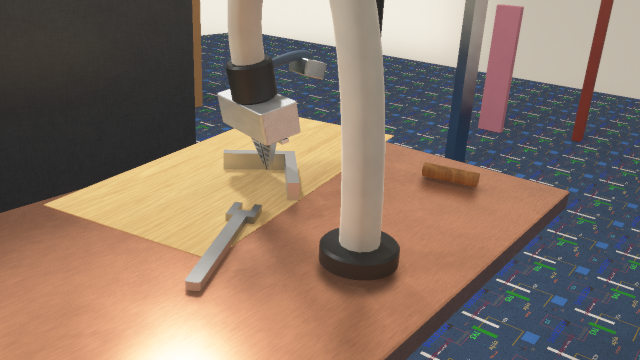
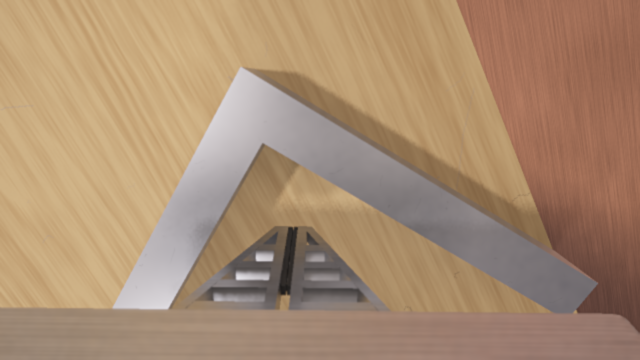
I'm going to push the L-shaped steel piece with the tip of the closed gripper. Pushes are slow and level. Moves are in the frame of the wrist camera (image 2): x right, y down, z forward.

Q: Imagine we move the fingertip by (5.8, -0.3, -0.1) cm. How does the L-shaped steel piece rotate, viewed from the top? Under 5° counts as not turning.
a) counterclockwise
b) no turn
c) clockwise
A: a

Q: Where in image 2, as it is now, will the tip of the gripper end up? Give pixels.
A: (458, 222)

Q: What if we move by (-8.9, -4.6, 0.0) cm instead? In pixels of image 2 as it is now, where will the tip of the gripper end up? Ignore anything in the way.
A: (43, 101)

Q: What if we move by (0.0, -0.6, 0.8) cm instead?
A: (294, 211)

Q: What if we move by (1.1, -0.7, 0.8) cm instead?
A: (324, 208)
